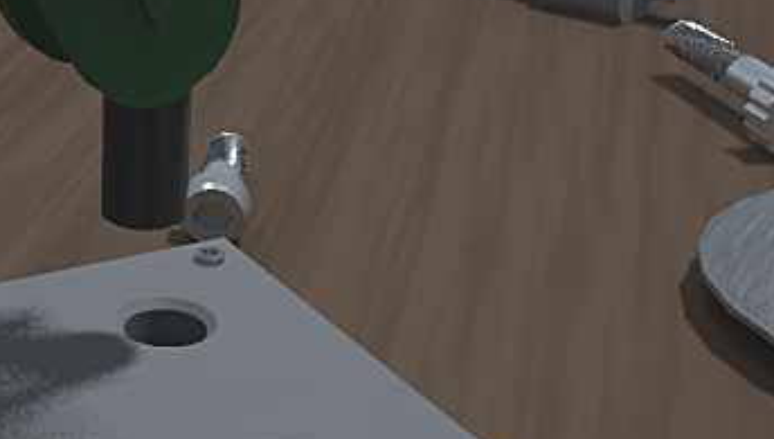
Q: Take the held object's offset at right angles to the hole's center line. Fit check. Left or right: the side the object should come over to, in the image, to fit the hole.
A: Right
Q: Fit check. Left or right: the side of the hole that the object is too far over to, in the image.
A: Left
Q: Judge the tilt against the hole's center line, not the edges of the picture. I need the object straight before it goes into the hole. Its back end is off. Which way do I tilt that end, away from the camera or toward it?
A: Toward the camera.
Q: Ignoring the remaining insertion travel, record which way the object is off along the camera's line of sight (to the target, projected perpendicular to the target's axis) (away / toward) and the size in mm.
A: Toward, 7 mm
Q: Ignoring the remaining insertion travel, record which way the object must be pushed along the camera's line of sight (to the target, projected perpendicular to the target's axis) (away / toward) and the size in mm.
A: Away, 7 mm
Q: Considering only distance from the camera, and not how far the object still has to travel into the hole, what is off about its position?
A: It is too close to the camera
